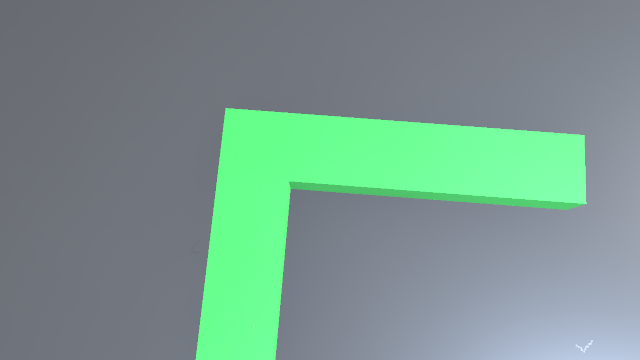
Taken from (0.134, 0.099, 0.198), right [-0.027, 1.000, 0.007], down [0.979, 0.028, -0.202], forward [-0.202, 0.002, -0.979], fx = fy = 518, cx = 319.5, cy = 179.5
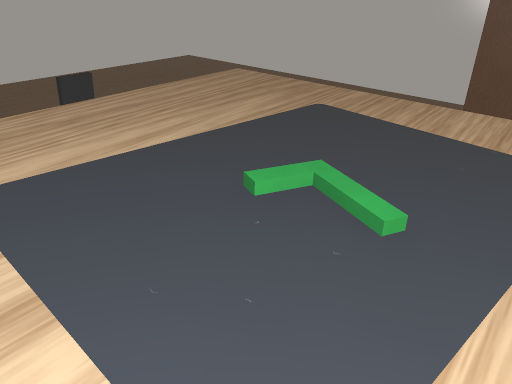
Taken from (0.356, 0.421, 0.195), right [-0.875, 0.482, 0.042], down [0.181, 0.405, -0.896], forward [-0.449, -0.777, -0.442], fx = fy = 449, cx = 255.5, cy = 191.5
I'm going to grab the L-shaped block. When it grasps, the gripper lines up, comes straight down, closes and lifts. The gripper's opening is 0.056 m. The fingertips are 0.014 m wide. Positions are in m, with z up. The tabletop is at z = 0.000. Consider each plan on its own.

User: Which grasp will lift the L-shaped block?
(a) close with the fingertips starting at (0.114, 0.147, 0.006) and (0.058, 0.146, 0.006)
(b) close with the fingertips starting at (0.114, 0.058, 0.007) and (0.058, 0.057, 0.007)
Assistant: (a)
